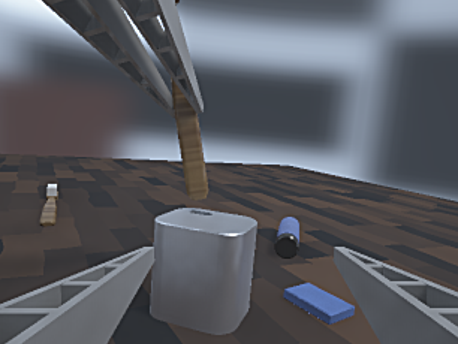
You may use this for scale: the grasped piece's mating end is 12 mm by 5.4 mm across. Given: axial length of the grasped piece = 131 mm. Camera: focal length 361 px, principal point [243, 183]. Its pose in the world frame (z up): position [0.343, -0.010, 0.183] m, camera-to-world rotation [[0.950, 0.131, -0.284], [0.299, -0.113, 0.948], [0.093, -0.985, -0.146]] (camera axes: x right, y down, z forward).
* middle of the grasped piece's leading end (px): [199, 199]
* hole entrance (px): [200, 212]
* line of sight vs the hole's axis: 76 degrees
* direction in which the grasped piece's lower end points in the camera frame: [0.14, 0.99, 0.08]
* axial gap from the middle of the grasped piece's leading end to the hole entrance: 6.3 mm
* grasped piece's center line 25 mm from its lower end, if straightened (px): [202, 153]
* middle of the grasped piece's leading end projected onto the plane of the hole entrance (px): [198, 210]
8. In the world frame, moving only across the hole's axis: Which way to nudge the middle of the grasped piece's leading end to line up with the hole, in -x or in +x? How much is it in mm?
3.1 mm +x
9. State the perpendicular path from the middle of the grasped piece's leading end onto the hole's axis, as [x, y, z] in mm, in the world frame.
[3.1, -4.0, 0.0]
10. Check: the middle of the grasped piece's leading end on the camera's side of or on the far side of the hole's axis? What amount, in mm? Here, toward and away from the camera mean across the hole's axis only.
Hard to tell from this view: somewhere between 5.0 mm to the camera's side and 10.0 mm to the far side. I'd look again from closer, or from another side.
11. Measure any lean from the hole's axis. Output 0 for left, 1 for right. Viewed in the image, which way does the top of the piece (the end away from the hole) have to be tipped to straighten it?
1
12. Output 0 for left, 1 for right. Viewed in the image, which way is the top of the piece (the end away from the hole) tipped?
0
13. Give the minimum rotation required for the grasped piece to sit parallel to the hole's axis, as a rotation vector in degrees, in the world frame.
[0, 14, 0]
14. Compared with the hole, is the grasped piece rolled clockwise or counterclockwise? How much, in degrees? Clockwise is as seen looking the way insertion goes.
Hard to tell from this view: probably between 2 degrees counterclockwise and 34 degrees counterclockwise. A closer look or another angle would help.
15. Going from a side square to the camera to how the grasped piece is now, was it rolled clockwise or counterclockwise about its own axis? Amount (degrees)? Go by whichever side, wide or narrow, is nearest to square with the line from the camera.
Can't tell exactly from this view: probably between 11 degrees clockwise and 21 degrees counterclockwise. I'd look again from closer, or from another side.
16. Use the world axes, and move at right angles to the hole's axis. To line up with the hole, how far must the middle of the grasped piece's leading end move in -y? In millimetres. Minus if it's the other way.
4.0
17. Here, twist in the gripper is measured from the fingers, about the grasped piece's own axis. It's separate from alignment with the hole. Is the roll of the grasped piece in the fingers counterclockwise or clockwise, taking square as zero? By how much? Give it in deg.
Hard to tell from this view: somewhere between 3 degrees counterclockwise and 35 degrees counterclockwise. A closer look or another angle would help.
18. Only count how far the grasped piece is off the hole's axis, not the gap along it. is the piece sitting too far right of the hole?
no
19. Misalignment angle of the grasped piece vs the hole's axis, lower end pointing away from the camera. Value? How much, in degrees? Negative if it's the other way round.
-6
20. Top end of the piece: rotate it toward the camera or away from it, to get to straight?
Toward
